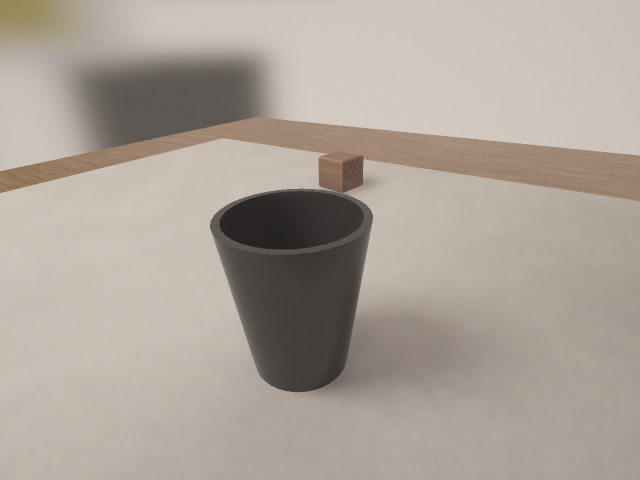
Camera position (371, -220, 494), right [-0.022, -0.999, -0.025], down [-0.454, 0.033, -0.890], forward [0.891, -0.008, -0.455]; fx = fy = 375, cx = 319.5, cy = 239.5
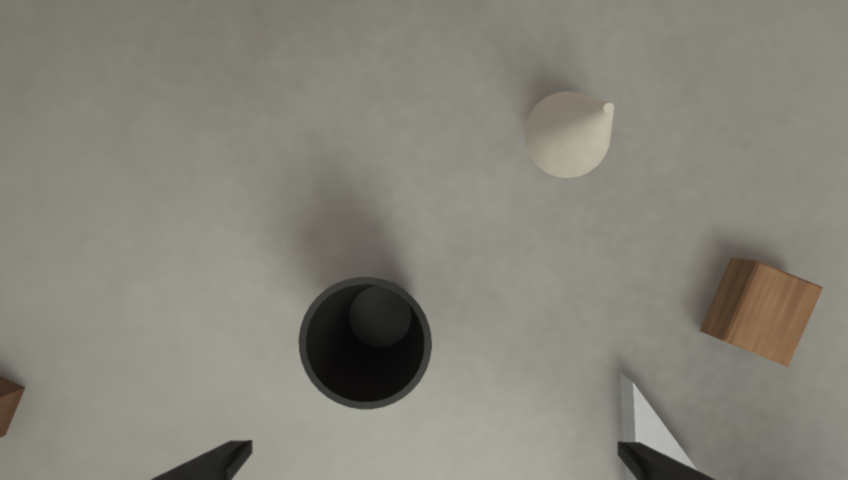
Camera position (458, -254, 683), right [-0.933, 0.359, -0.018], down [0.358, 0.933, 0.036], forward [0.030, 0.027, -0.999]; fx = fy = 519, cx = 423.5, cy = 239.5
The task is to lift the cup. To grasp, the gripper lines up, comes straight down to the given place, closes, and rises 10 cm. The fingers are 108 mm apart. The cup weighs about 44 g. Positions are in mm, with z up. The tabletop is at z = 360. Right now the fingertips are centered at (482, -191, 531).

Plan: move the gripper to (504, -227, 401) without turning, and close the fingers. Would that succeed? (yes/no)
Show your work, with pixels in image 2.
Open fingertips: (274, 297) and (471, 297)
Their height above the table: 41 mm
Way in: clear.
The fingers overlap it by 34 mm from their tips.
Width at the pads: 56 mm
Once gripped, the pads press on it about 20° from head-on.
Weight: about 44 g
Center of mass: (374, 326), 17 mm horizontally from the middle of where it's gripped
The pads can hold that.
Answer: yes

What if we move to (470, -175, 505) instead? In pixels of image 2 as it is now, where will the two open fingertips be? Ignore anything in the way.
(327, 446) and (640, 447)

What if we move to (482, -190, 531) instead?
(254, 449) and (618, 451)

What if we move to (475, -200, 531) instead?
(262, 413) and (627, 414)
